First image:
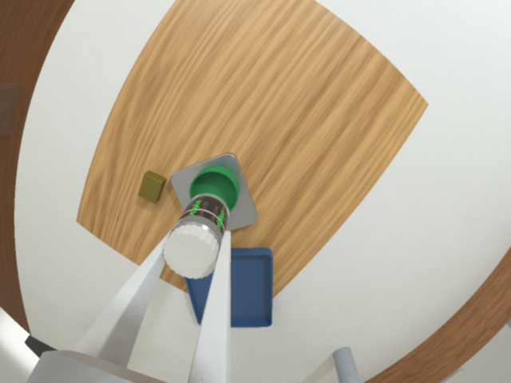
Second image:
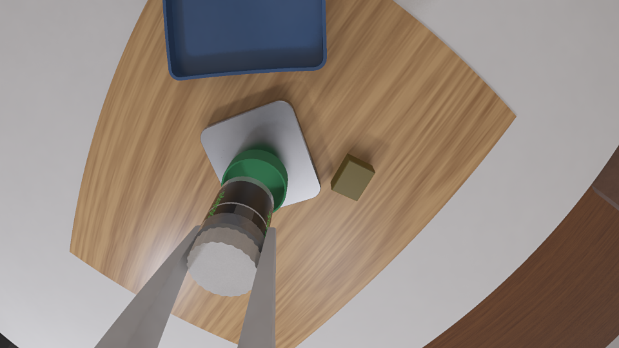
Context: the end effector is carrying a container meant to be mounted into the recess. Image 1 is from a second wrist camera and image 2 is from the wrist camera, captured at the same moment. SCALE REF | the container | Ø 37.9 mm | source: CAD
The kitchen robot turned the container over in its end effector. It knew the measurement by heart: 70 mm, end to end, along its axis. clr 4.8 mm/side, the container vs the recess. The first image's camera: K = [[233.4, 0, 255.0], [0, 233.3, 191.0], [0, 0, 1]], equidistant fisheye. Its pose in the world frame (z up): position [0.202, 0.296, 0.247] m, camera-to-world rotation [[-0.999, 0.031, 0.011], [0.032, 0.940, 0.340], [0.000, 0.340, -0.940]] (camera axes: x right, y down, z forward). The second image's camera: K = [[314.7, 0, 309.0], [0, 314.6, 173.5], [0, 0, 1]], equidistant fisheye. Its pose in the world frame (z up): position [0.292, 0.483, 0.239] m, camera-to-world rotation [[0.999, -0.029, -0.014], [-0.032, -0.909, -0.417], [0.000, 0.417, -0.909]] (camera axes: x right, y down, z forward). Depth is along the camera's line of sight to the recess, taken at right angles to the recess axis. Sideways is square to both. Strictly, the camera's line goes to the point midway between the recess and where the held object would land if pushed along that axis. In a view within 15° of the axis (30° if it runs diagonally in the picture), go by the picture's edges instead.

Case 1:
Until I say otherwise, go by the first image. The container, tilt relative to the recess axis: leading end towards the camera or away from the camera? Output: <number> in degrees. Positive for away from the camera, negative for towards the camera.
0
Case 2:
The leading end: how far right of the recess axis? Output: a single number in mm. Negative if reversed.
2.7
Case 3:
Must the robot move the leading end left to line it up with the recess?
Yes
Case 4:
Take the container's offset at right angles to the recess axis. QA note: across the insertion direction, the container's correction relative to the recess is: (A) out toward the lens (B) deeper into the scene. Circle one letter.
A
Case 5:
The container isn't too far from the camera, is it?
Yes, it is.
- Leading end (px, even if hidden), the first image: (208,212)
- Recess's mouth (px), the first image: (213,194)
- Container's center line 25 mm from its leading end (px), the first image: (202,225)
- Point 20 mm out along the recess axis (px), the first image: (209,202)
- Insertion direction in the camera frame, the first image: [0.00, -0.34, 0.94]
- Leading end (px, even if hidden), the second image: (246,200)
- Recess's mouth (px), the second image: (253,189)
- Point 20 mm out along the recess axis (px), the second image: (248,202)
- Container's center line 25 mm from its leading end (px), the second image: (238,221)
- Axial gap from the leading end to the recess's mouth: 28.7 mm
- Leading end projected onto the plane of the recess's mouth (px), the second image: (252,181)
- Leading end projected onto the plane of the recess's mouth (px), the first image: (213,200)
